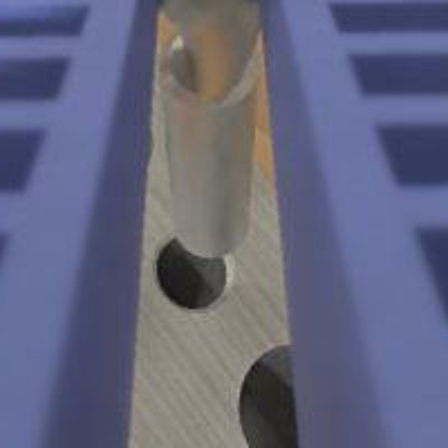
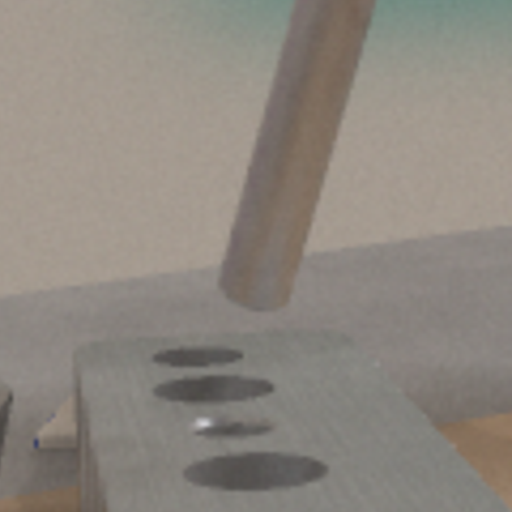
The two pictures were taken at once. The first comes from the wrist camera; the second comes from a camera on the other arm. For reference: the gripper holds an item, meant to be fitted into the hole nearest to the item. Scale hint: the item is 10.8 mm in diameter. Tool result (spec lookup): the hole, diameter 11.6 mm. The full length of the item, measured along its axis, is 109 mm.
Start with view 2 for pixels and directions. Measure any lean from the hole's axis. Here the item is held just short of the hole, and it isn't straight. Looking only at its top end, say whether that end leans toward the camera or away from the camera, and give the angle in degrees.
Toward the camera, 12°
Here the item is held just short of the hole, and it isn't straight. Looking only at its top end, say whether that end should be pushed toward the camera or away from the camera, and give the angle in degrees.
Away from the camera, 12°
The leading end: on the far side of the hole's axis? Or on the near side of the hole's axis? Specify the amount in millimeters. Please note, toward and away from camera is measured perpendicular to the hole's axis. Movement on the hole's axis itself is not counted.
near side, 2.6 mm
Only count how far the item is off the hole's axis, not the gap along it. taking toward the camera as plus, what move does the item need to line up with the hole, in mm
-2.6 mm
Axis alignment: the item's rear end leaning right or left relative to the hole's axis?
right
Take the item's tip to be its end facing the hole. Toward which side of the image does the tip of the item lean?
Left
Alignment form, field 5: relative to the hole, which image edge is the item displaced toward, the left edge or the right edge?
Right edge
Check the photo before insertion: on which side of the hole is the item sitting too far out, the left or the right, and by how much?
The right, 3.2 mm
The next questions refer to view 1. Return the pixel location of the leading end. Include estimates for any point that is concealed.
(211, 222)
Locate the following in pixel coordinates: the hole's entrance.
(193, 269)
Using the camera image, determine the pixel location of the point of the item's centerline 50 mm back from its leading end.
(209, 55)
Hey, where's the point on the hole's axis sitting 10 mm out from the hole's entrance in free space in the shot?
(215, 249)
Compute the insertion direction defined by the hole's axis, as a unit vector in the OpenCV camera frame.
[-0.35, 0.53, 0.77]
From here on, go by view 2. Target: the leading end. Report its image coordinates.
(251, 298)
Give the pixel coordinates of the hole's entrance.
(232, 426)
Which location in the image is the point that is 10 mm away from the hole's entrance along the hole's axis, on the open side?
(230, 360)
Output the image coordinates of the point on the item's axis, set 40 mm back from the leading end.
(325, 36)
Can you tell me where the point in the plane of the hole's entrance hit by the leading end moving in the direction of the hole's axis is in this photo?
(254, 430)
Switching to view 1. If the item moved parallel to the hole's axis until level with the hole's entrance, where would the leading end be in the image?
(168, 264)
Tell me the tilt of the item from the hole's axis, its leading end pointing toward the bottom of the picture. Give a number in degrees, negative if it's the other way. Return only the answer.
0
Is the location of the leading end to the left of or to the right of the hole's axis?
left
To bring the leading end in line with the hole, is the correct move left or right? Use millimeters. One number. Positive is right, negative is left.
4.1
